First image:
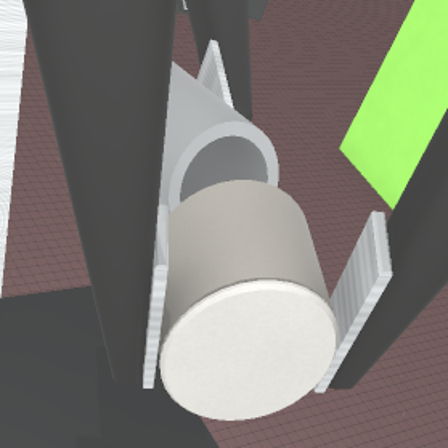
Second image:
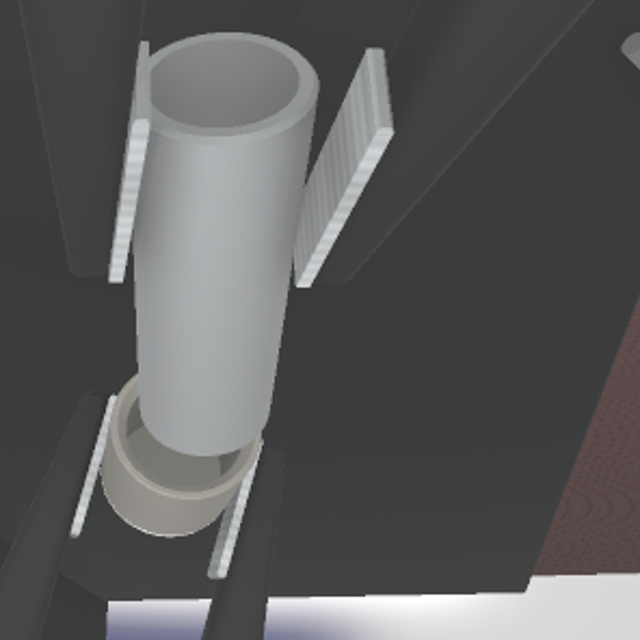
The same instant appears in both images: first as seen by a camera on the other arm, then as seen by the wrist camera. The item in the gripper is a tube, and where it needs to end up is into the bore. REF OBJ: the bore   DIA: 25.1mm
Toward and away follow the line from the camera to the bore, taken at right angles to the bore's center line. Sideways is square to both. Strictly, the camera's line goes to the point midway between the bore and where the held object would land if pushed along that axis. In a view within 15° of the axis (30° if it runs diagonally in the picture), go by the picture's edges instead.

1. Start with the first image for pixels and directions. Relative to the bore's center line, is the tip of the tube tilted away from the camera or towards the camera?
towards
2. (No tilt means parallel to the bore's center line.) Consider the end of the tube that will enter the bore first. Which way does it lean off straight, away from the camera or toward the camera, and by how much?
Toward the camera, 8°
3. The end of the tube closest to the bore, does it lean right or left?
It leans right.
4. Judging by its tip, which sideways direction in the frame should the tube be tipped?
Left
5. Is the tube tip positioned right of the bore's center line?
yes
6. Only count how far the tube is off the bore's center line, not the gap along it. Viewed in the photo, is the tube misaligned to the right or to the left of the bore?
Right
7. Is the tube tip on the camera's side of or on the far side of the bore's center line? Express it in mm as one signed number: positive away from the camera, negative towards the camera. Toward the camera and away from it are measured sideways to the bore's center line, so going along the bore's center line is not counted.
-2
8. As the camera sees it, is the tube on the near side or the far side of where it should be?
the near side
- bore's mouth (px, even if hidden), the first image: x=227, y=258
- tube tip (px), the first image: x=224, y=189
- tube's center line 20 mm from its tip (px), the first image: x=193, y=158
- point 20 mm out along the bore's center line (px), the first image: x=215, y=198
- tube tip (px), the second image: x=204, y=404
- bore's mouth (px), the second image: x=186, y=426
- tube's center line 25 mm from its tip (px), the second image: x=209, y=307
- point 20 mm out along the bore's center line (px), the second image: x=204, y=385
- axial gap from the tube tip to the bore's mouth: 18 mm
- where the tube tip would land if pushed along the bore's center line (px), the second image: x=188, y=440
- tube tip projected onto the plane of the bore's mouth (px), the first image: x=235, y=244
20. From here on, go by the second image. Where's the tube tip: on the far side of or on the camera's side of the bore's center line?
camera's side
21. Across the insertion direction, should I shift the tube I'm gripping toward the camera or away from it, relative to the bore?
I should shift it away from the camera.
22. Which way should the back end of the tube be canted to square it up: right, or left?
It should be canted right.
